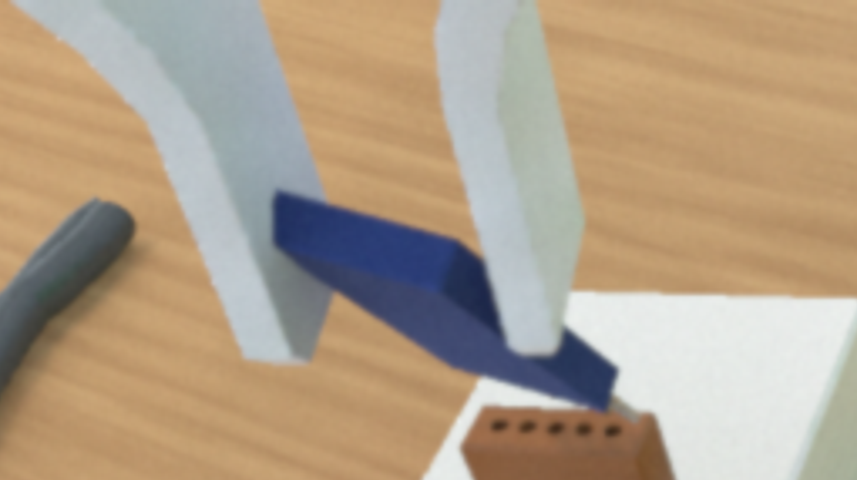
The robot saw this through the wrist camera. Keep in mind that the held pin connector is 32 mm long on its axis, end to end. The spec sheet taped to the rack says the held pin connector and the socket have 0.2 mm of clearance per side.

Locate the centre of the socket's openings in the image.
(555, 427)
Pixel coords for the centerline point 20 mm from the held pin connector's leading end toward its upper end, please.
(454, 310)
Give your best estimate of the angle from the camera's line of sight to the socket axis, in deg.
55
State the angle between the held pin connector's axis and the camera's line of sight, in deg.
31
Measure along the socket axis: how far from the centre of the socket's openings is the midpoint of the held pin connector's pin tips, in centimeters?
0.3 cm
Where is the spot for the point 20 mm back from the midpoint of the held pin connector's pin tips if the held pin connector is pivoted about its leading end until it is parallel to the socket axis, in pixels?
(498, 169)
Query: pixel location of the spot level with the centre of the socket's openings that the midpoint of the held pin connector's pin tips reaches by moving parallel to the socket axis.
(590, 428)
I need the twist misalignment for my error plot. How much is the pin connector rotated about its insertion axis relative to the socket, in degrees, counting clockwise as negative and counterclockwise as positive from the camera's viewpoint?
-13°
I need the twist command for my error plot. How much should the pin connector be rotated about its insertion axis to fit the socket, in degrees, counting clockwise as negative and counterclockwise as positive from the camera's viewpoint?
13°
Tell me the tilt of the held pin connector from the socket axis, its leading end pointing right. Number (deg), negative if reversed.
+18
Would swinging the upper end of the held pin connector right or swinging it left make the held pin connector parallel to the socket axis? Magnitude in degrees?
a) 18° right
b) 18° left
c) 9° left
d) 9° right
a
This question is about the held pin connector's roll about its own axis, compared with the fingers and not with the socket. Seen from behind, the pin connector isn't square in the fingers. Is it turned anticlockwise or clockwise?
clockwise
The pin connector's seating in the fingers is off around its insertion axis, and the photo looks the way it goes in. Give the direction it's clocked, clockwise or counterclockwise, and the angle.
clockwise, 21°
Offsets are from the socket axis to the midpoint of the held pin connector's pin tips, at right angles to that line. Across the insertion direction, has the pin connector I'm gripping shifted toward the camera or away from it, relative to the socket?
It has shifted toward the camera.
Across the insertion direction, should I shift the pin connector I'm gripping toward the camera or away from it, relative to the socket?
I should shift it away from the camera.
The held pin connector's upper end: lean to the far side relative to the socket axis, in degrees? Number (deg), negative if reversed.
-30
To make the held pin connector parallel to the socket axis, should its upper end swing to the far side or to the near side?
far side
